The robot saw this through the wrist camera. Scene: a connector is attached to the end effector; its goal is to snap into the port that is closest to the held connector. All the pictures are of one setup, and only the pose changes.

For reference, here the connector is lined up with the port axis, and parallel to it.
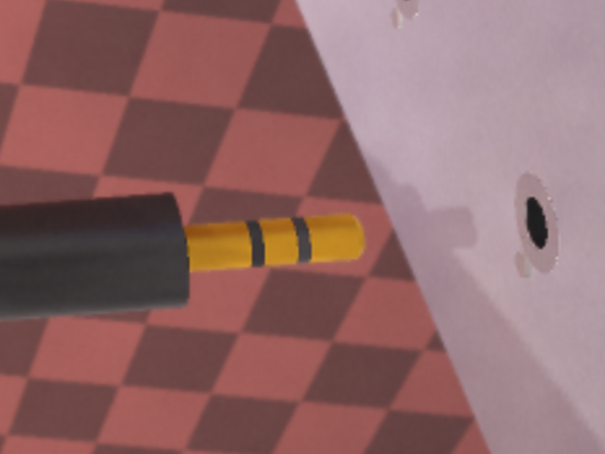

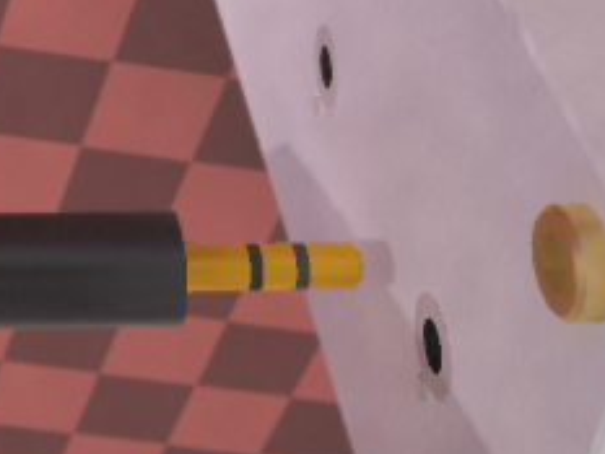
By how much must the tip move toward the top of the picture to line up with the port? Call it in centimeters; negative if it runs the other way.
-0.60
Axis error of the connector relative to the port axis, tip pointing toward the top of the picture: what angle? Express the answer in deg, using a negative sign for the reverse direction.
-1.4
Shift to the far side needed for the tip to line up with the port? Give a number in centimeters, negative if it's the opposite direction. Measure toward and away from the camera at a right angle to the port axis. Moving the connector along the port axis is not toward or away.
-0.45
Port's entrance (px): (433, 345)

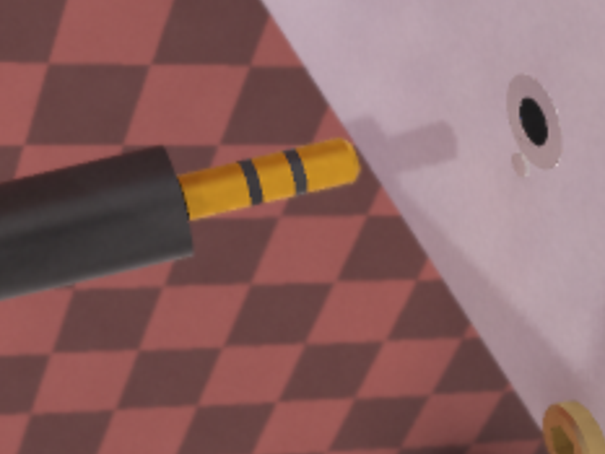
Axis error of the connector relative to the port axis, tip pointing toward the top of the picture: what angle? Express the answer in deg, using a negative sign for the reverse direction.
2.2
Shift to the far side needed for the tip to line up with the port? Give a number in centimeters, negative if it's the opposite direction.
0.17
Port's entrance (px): (533, 121)

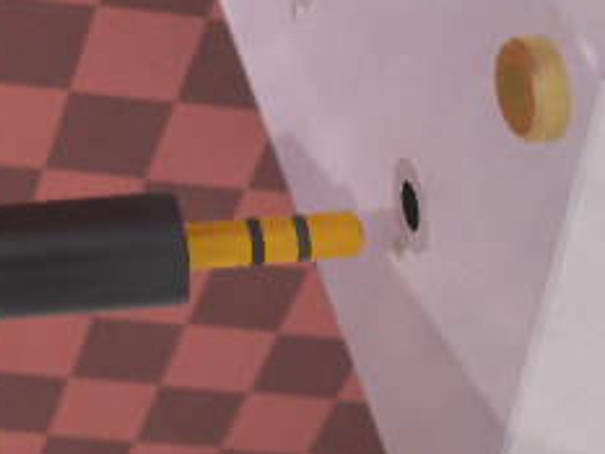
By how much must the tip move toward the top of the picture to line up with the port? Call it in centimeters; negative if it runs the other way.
0.17
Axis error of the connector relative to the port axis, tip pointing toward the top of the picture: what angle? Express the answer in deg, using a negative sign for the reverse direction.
0.1
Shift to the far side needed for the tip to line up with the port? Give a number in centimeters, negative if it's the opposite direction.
0.21
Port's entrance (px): (410, 206)

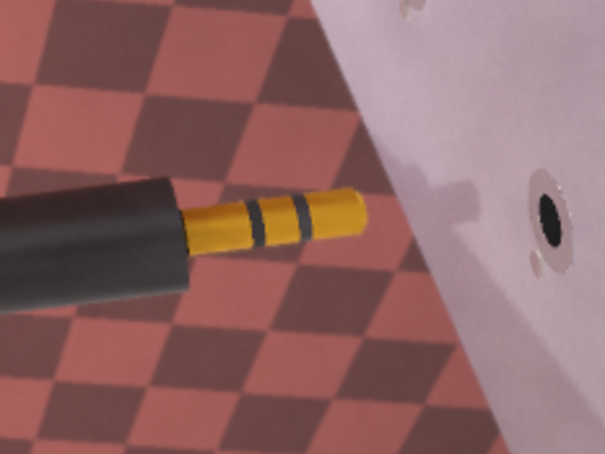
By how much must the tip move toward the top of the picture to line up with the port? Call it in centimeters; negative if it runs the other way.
-0.21
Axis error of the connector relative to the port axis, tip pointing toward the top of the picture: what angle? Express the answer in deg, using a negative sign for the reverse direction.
1.5
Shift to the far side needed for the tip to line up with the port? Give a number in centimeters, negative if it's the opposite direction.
-0.20
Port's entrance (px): (550, 220)
